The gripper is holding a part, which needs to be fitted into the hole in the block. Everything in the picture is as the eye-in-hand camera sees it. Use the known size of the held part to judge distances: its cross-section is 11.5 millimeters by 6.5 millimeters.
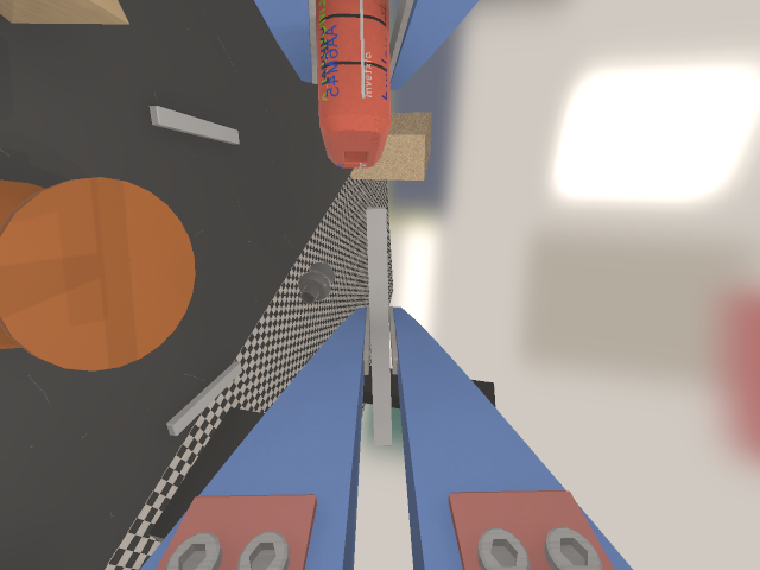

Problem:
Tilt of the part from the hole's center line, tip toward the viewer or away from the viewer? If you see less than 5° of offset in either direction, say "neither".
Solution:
neither

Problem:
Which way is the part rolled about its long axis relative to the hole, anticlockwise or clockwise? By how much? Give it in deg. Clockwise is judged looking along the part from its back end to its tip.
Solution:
6° anticlockwise

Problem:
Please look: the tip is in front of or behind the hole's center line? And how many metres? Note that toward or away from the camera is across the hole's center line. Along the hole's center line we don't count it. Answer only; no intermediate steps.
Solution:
0.011 m behind

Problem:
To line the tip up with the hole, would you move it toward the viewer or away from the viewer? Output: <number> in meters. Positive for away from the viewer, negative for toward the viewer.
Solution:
-0.011

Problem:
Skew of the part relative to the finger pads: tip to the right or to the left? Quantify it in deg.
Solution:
1° left

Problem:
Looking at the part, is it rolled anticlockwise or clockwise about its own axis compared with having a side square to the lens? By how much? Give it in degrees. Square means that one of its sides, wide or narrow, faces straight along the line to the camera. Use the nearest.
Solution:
2° anticlockwise

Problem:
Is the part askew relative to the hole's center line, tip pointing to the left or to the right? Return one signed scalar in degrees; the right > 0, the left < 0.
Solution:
-1
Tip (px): (376, 208)
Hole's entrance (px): (355, 158)
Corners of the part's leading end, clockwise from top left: (368, 207), (384, 207), (384, 209), (369, 210)
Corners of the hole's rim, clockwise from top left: (344, 151), (368, 151), (366, 163), (345, 163)
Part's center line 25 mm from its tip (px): (378, 281)
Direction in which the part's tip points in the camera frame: [-0.03, -0.99, -0.15]
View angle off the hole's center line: 74°
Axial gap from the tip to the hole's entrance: 0.014 m
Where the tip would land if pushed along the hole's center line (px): (376, 167)
